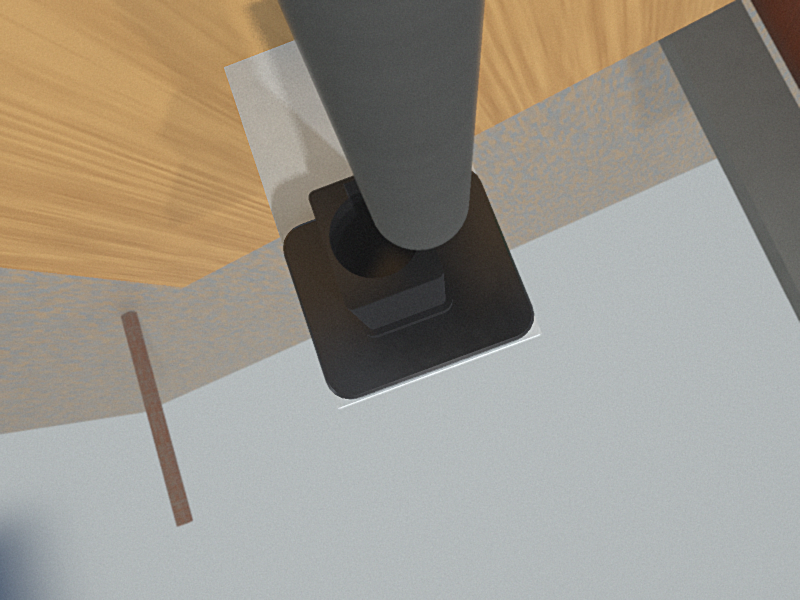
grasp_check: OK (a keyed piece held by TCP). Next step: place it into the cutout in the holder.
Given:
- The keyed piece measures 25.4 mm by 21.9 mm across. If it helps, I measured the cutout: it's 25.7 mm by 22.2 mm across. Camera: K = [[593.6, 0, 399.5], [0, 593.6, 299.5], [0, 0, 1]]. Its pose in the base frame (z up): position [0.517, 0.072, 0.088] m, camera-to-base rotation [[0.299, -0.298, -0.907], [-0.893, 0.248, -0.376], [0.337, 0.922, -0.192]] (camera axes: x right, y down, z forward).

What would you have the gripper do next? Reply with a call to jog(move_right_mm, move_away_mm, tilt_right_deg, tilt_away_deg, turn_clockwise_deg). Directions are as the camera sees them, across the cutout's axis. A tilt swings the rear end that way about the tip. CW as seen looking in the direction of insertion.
jog(-12.0, 0.0, 0, 0, -11)

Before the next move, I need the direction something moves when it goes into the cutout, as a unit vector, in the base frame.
[-0.91, -0.40, 0.00]

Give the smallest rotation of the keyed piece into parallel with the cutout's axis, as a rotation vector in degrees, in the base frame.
[0, 0, 0]

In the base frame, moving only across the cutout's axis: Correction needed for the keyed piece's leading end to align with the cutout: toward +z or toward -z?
-z

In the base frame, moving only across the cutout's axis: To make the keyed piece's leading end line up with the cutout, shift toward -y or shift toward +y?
+y
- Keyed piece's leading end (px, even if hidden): (419, 203)
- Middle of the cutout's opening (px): (374, 233)
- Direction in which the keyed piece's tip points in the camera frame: [0.09, 0.17, 0.98]
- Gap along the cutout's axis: 10.7 mm
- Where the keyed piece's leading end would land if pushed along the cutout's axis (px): (422, 218)
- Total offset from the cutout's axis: 12.0 mm
